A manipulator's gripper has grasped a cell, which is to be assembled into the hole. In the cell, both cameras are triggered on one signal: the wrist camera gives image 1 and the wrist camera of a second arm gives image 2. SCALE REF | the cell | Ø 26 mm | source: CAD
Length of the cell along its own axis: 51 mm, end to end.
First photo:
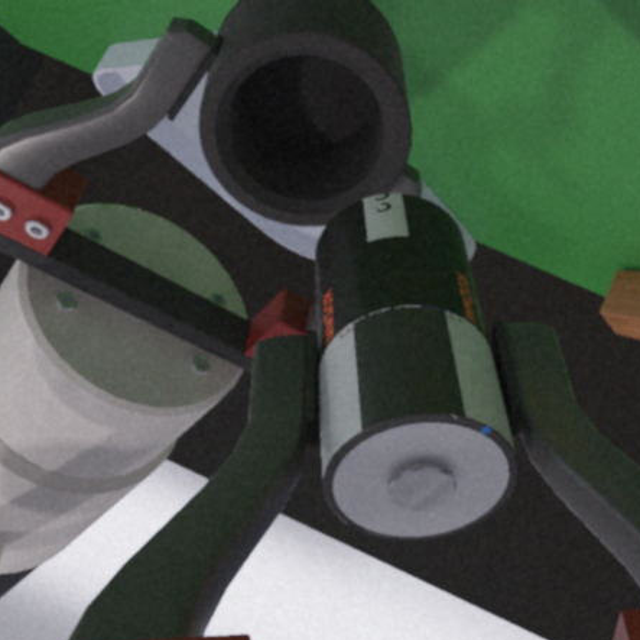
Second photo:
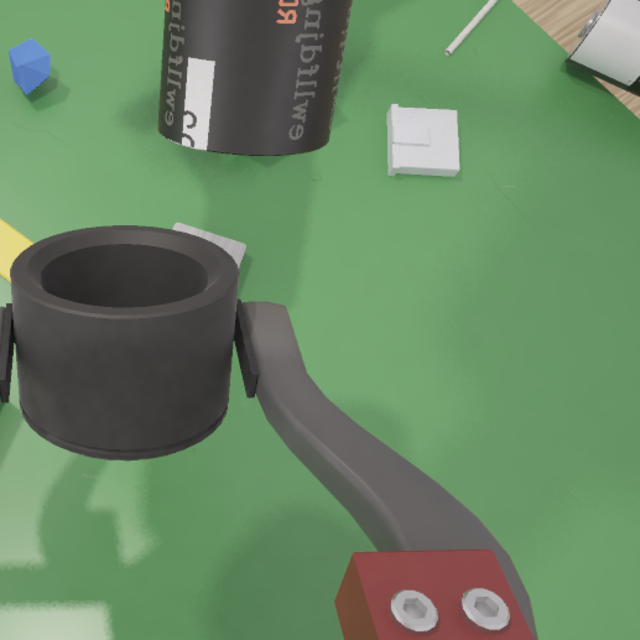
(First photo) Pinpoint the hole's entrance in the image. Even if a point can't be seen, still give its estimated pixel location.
(306, 137)

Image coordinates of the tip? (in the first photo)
(390, 257)

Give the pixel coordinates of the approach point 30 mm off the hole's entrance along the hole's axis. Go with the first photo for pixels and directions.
(303, 230)

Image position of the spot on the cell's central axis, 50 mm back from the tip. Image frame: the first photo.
(421, 483)

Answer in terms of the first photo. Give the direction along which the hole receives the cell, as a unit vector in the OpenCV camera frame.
[-0.06, -0.69, 0.72]

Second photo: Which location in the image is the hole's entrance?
(124, 264)

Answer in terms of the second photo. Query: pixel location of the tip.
(241, 134)

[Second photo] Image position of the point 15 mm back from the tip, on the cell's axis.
(253, 30)

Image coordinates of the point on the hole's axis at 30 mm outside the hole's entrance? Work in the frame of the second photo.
(124, 78)

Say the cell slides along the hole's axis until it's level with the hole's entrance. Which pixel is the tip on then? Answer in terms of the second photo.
(231, 264)

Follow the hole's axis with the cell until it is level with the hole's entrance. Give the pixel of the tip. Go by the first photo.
(384, 191)

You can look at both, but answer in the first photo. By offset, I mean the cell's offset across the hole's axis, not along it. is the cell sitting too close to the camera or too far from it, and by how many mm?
too far from the camera, 11.4 mm

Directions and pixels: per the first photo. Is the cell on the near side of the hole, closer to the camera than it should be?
No

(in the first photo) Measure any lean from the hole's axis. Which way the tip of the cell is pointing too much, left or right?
It points too much to the left.

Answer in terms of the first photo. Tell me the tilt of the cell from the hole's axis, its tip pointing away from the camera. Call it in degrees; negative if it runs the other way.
-1.3

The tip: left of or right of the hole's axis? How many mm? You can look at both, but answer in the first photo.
Right, 14.0 mm
